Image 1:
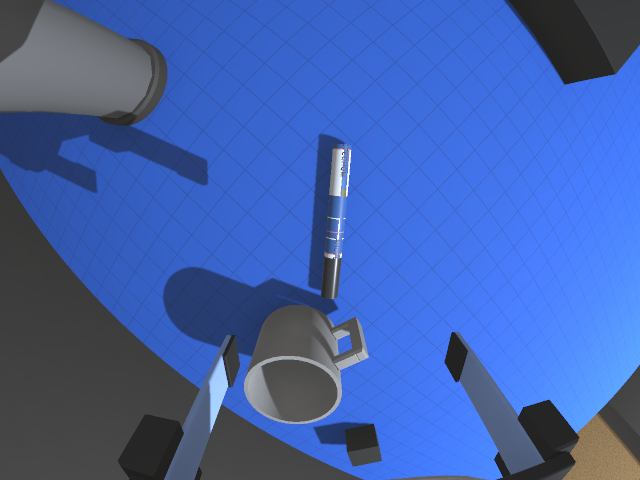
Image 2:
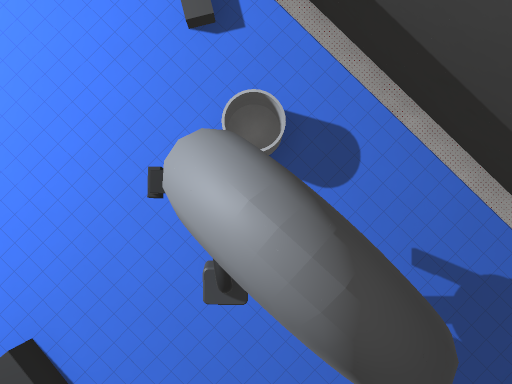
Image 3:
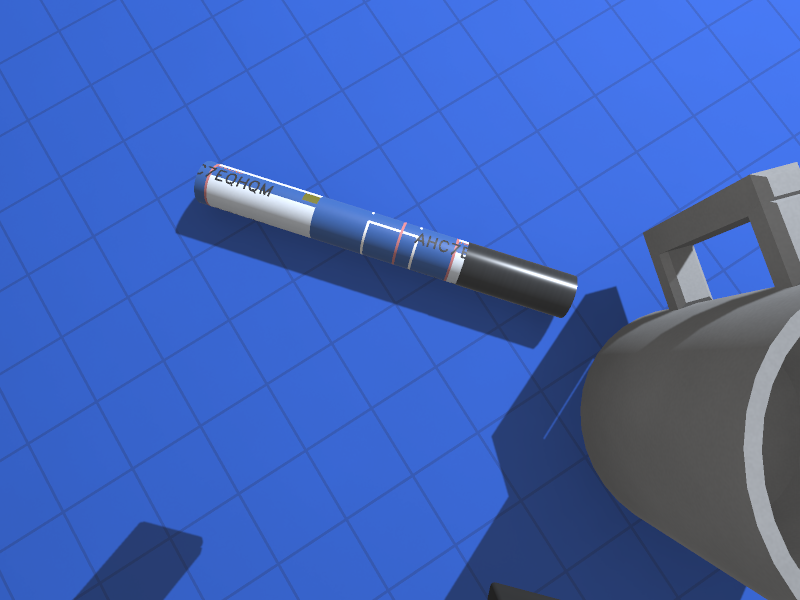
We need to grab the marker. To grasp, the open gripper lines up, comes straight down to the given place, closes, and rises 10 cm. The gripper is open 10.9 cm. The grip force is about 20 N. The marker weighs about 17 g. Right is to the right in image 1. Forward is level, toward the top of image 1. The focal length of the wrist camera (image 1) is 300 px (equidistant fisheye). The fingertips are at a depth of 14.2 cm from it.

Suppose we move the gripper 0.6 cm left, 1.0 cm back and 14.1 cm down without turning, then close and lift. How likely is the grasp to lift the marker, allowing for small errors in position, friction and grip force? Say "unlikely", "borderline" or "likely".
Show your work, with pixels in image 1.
Open fingertips: (270, 270) and (384, 271)
Their height above the table: 0.6 cm
Way in: clear.
The fingers overlap it by 1.1 cm from their tips.
Width at the pads: 1.7 cm
Once gripped, the pads press on it head-on.
Weight: about 17 g
Center of mass: (335, 224), 4.6 cm horizontally from the middle of where it's gripped
The pads can hold that.
Answer: likely
